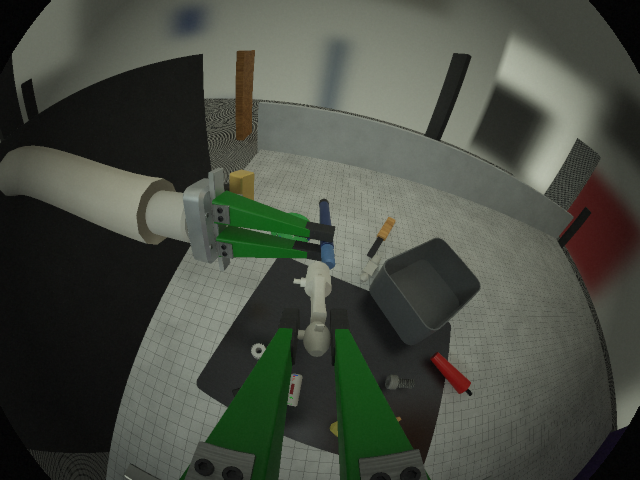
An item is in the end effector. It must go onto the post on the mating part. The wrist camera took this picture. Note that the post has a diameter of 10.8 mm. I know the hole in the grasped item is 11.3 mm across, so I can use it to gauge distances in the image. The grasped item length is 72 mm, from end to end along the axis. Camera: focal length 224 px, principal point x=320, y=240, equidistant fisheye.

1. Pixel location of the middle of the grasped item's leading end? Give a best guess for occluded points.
x=318, y=270

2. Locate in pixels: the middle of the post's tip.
x=328, y=265

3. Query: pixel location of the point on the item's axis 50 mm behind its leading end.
x=317, y=322

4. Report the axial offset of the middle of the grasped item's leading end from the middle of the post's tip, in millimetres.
4.0 mm

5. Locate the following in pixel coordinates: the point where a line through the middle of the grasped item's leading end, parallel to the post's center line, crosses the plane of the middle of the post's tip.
x=318, y=267

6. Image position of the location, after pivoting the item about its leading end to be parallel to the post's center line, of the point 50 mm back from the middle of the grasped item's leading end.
x=319, y=323
